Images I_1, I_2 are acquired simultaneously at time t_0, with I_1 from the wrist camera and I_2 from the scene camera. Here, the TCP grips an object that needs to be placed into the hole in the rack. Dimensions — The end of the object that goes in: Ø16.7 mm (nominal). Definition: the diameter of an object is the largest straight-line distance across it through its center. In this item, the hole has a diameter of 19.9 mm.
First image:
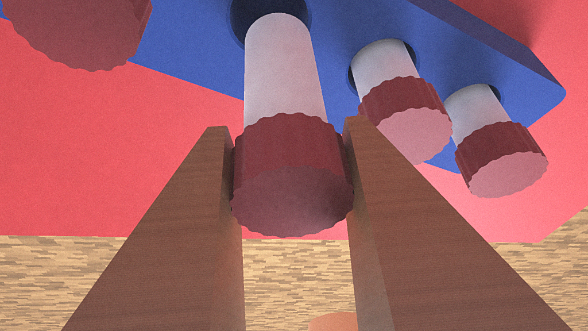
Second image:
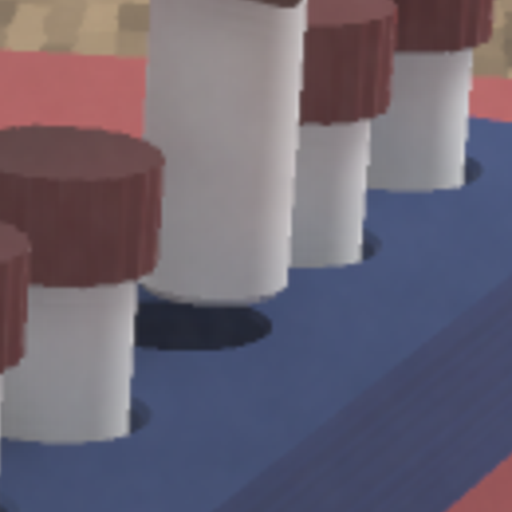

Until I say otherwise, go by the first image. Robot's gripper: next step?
Shift the object 2 mm to the left and 4 mm toward the viewer. Then slide it straight in.
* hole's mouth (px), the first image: [269, 21]
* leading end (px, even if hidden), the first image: [278, 42]
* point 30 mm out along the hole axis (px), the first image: [272, 97]
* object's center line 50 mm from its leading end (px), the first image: [293, 206]
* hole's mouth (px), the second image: [173, 321]
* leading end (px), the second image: [210, 286]
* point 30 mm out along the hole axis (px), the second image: [190, 55]
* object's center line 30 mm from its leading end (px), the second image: [226, 19]
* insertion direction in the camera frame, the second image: [-0.02, 0.93, 0.36]
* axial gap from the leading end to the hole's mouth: 3 mm
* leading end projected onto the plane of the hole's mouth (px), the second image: [208, 316]
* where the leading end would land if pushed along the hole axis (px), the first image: [277, 35]
